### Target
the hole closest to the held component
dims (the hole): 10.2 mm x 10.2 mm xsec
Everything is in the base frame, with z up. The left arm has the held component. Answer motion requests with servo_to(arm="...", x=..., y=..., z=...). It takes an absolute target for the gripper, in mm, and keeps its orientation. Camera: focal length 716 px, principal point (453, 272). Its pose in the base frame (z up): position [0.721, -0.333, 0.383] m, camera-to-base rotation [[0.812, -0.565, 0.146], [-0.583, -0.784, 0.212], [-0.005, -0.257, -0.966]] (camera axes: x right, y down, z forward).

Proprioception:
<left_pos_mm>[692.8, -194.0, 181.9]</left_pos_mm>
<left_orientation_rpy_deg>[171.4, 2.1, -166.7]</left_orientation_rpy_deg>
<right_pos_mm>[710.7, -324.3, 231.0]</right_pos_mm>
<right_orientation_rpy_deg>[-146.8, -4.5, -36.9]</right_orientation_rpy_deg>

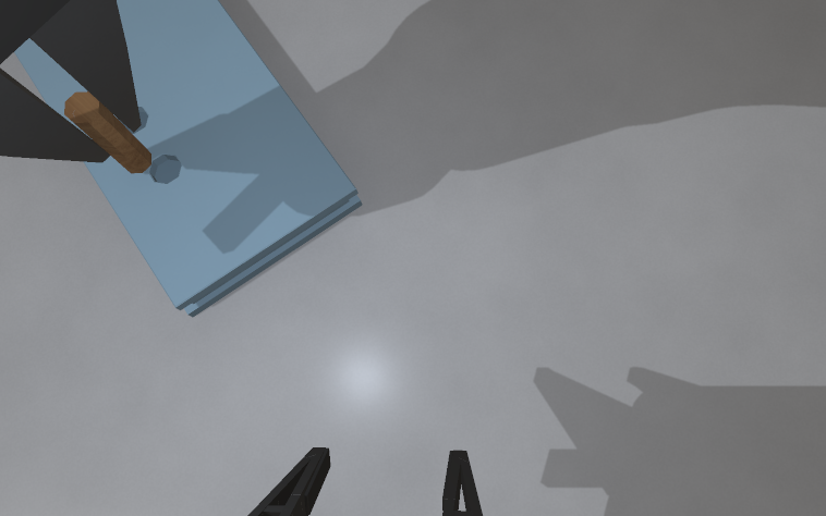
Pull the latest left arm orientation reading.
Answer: [171.4, 2.1, -166.7]
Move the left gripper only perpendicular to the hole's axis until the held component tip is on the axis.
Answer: servo_to(arm="left", x=698.3, y=-199.2, z=181.9)
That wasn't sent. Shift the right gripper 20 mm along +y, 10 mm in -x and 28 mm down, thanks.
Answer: servo_to(arm="right", x=700.7, y=-304.3, z=203.0)
